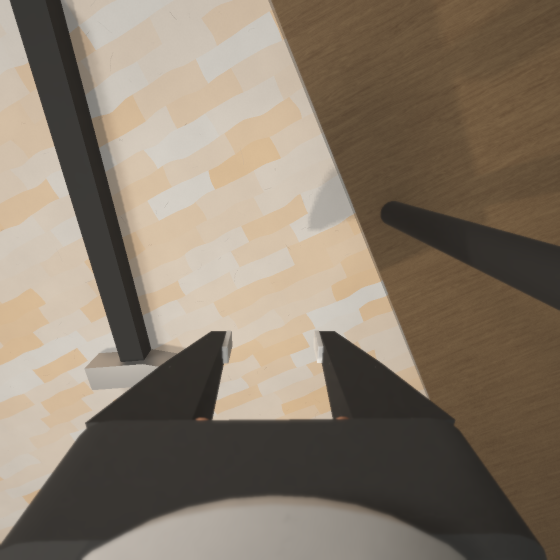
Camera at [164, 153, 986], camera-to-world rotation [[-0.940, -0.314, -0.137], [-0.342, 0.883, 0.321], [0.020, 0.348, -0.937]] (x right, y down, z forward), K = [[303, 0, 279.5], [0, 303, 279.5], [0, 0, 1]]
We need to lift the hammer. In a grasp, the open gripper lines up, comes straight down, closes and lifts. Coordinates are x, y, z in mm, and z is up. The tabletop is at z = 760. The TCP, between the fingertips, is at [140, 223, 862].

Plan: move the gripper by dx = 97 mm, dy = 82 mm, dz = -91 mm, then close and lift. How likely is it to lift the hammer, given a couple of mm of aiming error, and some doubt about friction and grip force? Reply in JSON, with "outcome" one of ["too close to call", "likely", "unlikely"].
{"outcome": "likely"}

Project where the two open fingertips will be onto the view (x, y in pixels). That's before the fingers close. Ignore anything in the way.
[98, 327] and [146, 327]

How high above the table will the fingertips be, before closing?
11 mm

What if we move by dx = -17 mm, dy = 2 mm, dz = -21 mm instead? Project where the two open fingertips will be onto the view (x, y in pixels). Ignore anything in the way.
[266, 330] and [336, 330]

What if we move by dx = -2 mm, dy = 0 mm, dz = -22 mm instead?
[240, 317] and [311, 317]

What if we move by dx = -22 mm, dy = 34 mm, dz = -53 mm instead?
[259, 347] and [315, 347]

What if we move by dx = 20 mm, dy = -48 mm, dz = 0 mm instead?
[218, 227] and [311, 228]
